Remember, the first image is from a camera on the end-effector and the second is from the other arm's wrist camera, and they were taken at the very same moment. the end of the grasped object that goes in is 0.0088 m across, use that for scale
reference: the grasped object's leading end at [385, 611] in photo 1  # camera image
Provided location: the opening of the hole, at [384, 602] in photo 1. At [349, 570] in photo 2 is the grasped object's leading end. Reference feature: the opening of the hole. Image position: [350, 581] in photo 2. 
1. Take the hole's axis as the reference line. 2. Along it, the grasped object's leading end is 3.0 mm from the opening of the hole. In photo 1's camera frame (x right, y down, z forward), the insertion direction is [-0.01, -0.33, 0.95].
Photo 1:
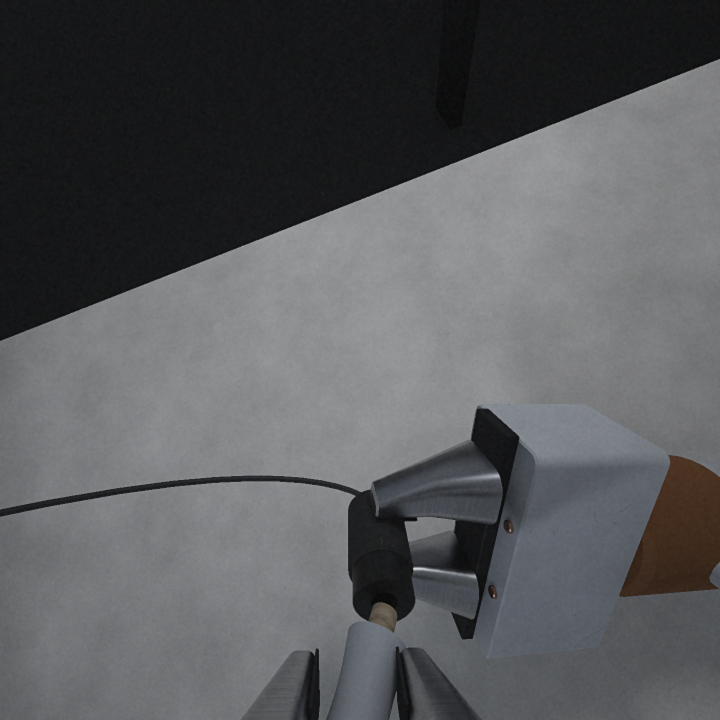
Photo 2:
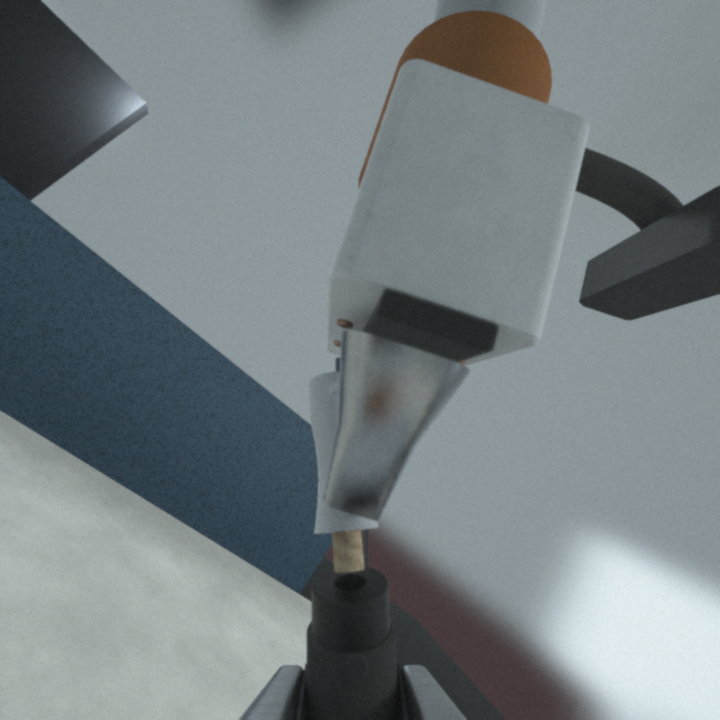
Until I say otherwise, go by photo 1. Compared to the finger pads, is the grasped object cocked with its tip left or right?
Right

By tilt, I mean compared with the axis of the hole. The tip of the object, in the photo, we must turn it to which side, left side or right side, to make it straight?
left

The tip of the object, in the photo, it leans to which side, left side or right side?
right

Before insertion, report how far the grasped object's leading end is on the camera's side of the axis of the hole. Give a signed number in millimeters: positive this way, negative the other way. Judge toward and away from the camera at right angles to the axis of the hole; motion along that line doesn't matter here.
-0.1

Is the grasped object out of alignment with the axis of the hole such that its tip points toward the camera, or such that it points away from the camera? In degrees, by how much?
Toward, 1°
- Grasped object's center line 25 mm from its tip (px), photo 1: [363, 699]
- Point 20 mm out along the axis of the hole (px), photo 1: [390, 669]
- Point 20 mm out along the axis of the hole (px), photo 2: [348, 509]
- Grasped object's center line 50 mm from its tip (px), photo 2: [337, 407]
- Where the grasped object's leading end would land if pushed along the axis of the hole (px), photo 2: [349, 581]
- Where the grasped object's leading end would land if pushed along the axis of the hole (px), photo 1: [384, 602]

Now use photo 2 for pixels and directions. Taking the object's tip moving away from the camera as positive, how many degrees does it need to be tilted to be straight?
20°

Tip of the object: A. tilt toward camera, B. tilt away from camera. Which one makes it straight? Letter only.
B
